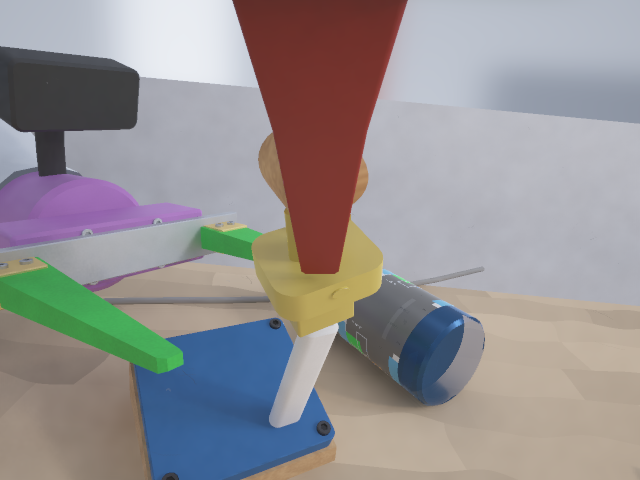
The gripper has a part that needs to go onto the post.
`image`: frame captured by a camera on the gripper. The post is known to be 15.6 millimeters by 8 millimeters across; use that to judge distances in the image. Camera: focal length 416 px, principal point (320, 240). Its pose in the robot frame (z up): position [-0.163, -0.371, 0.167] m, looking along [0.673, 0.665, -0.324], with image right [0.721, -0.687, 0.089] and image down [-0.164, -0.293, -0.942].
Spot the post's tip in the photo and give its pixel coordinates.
(321, 323)
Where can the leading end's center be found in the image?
(319, 314)
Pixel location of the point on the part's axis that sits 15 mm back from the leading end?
(317, 283)
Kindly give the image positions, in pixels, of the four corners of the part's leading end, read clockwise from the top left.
(284, 311), (336, 291), (354, 316), (299, 338)
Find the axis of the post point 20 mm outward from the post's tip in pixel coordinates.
(335, 286)
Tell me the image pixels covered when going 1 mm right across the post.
2.7
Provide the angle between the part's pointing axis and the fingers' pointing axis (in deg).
4°
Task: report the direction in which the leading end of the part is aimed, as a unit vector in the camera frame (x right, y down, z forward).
[0.04, 0.79, 0.61]
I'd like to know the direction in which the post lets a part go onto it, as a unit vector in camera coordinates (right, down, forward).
[-0.25, 0.77, 0.59]
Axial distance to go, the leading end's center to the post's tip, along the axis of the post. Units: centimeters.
0.66 cm
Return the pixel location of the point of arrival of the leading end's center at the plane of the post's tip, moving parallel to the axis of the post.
(314, 325)
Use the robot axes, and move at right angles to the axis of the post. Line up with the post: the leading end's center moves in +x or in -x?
+x
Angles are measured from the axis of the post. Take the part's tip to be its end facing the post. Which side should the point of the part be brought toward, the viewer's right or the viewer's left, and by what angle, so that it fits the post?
The viewer's left, 16°
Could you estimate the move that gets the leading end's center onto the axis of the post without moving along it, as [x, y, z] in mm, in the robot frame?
[2.9, -0.4, 0.1]
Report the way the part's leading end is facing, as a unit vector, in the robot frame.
[0.31, 0.15, -0.94]
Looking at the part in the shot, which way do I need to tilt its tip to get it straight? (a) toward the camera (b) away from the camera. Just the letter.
a
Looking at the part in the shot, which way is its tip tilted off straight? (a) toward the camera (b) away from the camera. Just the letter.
b
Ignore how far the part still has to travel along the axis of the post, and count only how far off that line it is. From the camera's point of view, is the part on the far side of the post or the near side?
The near side
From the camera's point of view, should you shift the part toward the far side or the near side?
The far side
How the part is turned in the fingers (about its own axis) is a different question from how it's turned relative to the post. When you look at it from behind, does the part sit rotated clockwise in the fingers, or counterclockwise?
counterclockwise
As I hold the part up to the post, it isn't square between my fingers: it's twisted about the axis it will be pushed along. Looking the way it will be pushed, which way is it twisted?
Counterclockwise
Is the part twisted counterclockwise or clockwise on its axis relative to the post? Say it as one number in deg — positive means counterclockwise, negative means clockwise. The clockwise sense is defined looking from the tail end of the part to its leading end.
0
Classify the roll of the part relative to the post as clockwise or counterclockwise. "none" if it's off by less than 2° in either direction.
none
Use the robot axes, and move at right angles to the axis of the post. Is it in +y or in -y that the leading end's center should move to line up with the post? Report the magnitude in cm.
-y, 0.04 cm
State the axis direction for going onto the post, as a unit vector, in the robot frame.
[0.09, 0.34, -0.94]
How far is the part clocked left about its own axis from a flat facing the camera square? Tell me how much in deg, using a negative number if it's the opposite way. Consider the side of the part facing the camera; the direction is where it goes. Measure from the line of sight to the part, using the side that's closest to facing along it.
-23
